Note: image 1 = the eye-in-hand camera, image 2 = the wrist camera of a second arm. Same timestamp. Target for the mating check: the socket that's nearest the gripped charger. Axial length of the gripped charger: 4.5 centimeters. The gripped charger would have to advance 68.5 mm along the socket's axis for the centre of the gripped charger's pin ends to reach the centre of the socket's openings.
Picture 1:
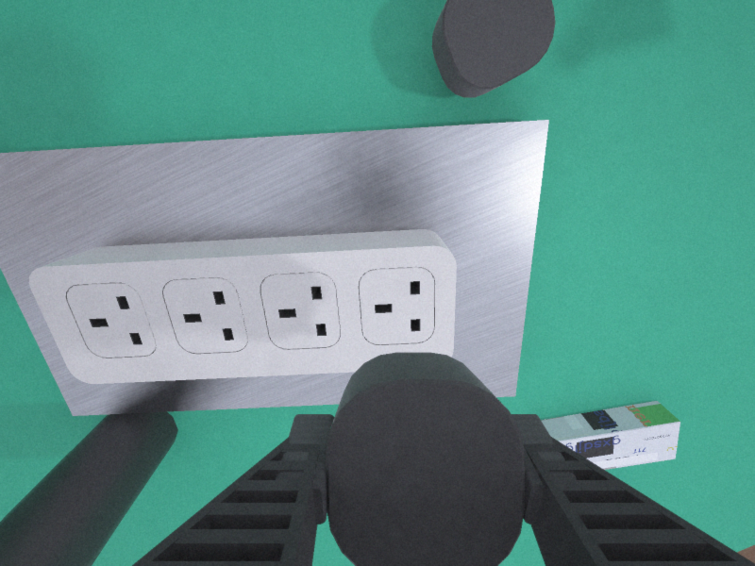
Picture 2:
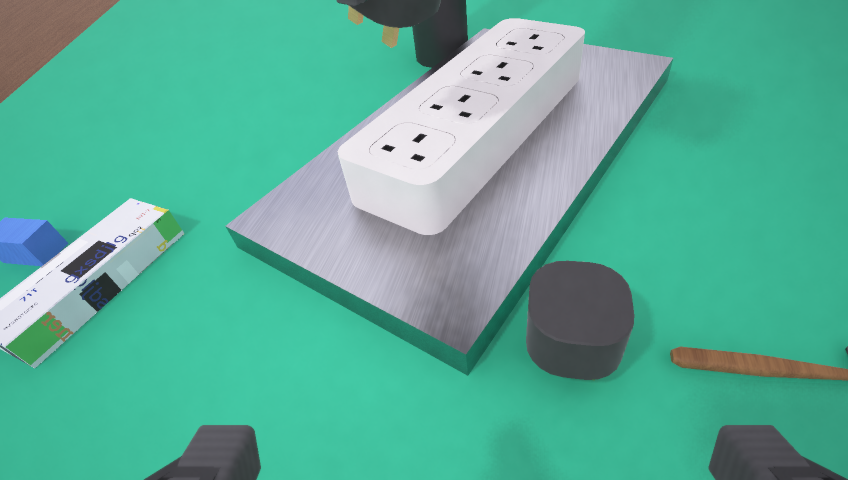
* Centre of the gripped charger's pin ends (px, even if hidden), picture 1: (409, 407)
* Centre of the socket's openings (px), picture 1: (397, 307)
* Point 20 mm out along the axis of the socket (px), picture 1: (400, 326)
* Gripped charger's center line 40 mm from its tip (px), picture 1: (422, 472)
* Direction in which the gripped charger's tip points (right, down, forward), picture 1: [0.03, -0.01, 1.00]
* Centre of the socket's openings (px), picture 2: (412, 144)
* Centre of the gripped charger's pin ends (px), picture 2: (384, 25)
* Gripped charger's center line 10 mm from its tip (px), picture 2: (387, 6)
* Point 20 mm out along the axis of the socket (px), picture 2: (407, 114)
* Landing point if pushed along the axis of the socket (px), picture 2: (404, 141)
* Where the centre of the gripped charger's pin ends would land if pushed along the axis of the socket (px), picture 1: (397, 318)
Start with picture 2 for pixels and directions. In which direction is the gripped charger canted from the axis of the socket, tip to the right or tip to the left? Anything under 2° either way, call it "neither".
Left
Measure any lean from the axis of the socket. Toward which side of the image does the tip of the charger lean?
Left
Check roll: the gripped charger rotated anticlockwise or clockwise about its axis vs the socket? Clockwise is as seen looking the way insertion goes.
Clockwise
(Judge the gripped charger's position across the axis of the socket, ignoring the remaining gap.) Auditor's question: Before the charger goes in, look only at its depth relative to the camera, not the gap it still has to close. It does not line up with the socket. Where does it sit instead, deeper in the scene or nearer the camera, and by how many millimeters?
Deeper in the scene, 4.1 mm
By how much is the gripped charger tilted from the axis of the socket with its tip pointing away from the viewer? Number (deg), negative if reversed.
14
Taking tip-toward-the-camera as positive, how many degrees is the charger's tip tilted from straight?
-14 degrees
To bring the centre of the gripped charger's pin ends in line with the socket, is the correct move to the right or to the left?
Right
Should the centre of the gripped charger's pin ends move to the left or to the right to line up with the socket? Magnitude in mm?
Right, 4.5 mm
